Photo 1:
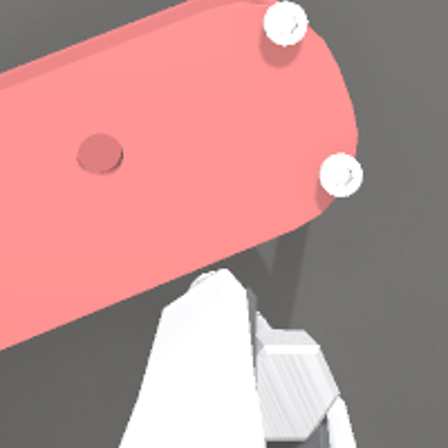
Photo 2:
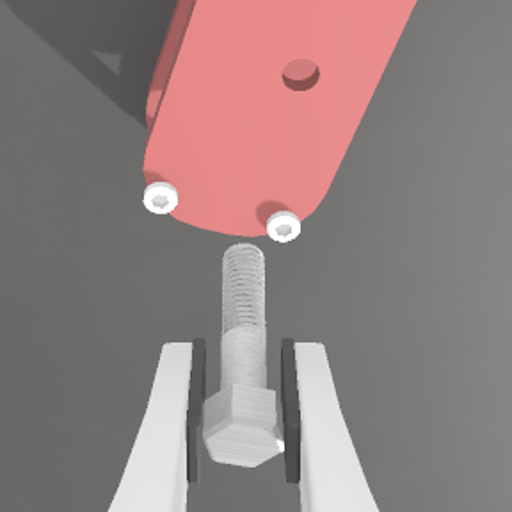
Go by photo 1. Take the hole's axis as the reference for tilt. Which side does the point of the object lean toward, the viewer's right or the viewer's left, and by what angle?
The viewer's left, 6°
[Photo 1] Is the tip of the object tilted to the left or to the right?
The tip is tilted to the left.
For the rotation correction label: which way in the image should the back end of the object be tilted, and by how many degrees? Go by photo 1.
Left, 6°
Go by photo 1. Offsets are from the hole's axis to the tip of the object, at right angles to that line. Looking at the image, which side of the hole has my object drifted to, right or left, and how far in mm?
Right, 10.8 mm
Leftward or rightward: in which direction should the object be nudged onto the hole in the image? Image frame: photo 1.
Leftward
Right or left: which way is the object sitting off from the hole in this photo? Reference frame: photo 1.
right
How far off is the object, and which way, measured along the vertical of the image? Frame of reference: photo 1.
7.5 mm toward the bottom
